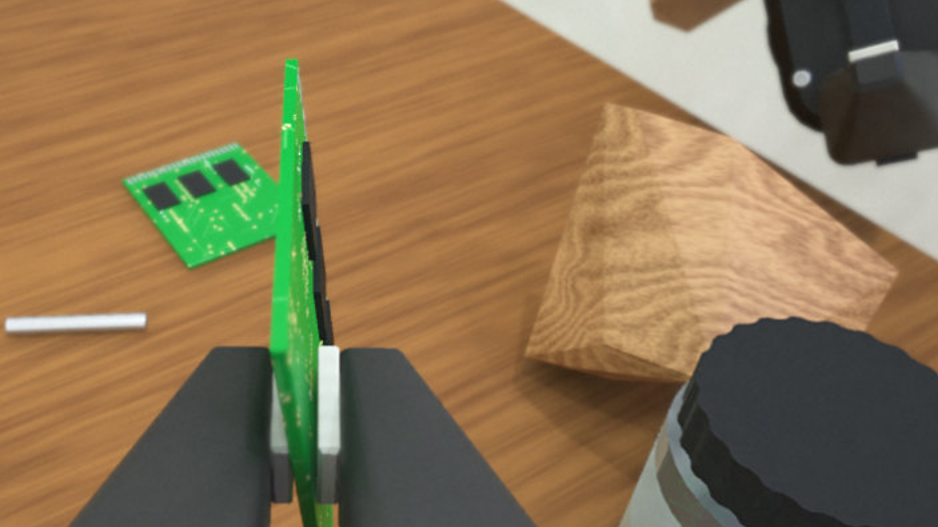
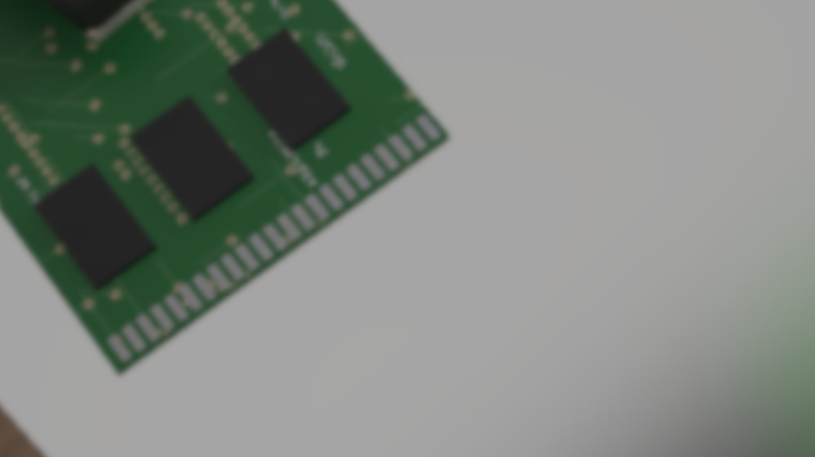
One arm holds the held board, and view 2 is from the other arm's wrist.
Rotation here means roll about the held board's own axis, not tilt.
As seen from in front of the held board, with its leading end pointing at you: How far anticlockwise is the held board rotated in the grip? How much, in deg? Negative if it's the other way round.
-7

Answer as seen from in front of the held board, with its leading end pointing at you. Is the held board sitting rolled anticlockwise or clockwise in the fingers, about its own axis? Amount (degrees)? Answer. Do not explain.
7° clockwise

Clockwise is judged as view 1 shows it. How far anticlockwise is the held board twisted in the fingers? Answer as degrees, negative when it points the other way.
7

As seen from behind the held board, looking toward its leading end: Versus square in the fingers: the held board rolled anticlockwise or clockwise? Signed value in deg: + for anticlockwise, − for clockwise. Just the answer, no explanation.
7

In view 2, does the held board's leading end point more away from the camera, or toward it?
Toward
